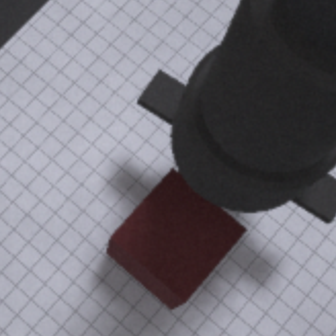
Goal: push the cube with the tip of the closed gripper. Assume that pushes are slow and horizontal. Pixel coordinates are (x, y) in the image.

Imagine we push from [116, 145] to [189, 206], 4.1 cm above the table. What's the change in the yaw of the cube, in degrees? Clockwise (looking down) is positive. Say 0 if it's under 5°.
27
